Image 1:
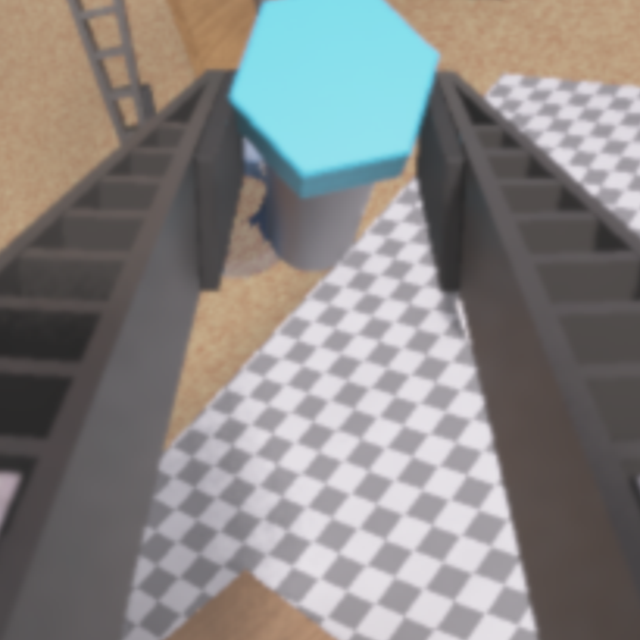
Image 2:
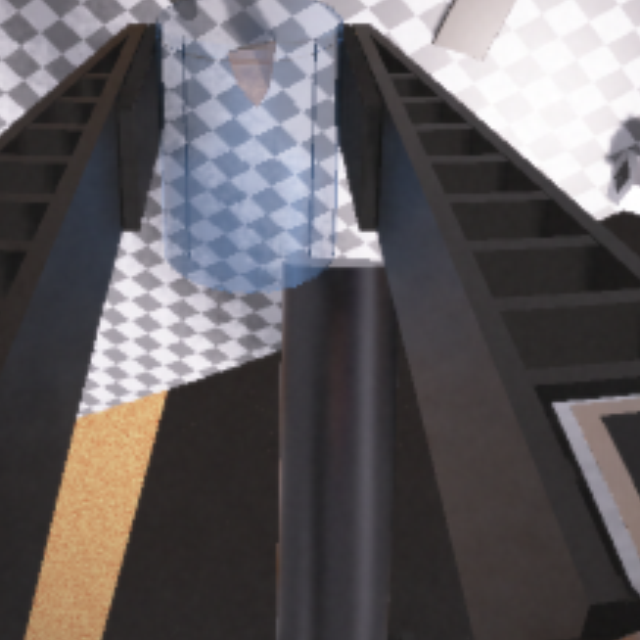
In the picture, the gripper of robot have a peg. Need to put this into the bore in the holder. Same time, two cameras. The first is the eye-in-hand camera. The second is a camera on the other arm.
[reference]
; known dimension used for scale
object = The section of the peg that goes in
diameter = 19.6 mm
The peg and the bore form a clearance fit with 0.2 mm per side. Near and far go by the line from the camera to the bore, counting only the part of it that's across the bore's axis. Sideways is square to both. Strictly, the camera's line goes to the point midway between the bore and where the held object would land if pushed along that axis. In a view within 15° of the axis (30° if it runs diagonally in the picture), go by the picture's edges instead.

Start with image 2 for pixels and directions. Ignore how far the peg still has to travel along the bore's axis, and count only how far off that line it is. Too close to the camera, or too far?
Too far.
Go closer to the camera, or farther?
Closer.
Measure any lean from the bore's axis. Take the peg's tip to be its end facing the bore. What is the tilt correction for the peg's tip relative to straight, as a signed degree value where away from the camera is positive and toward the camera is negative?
-27°
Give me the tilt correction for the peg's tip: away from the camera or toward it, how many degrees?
Toward the camera, 27°
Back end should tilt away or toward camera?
away
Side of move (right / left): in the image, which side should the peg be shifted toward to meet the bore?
Left
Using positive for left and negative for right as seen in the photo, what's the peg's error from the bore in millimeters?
-15.1 mm
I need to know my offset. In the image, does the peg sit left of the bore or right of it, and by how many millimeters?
Right of it, 15.1 mm
